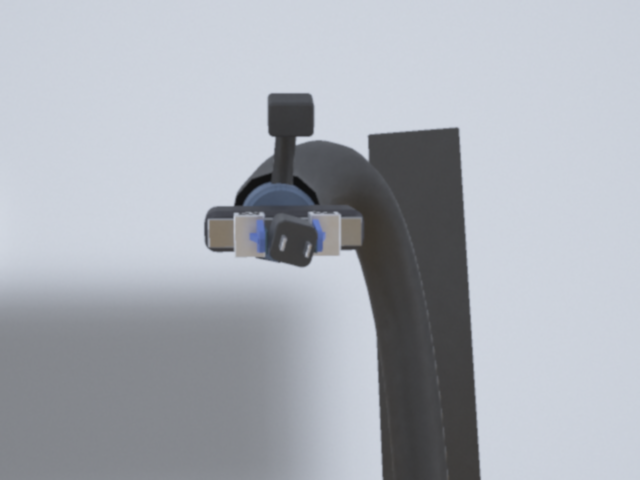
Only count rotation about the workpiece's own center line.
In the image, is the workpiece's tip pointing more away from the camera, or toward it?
toward
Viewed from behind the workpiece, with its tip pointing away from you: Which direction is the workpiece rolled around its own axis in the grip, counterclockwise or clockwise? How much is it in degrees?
15.6° counterclockwise
